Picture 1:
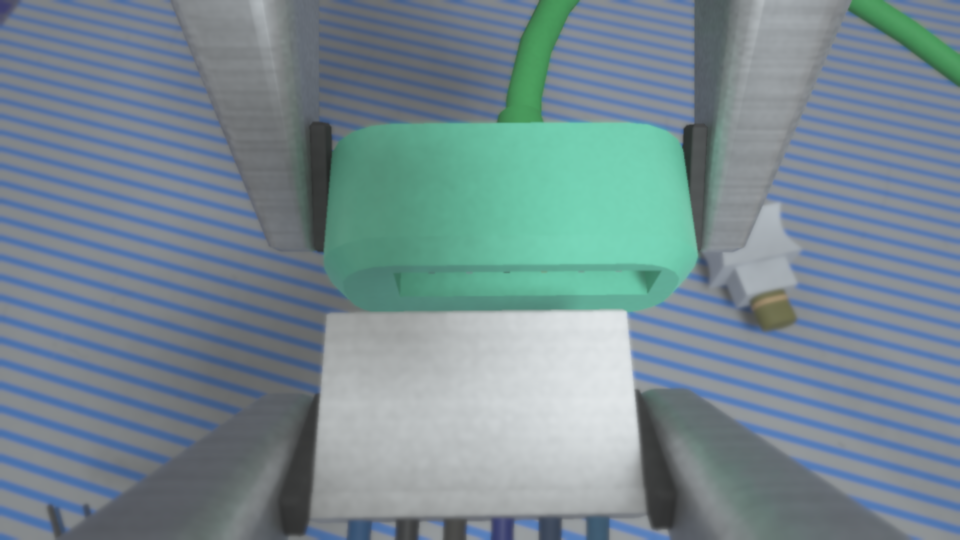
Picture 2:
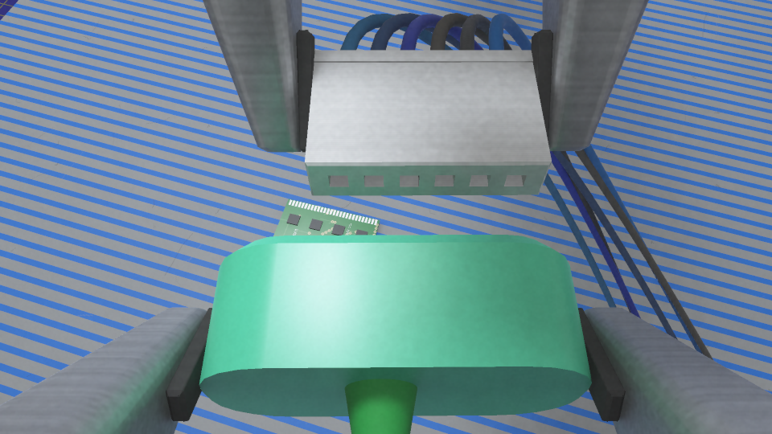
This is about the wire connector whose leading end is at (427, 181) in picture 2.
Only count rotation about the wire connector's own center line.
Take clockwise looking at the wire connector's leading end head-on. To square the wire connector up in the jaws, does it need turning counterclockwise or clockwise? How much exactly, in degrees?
0.0°
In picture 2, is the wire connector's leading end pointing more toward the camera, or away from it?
Toward
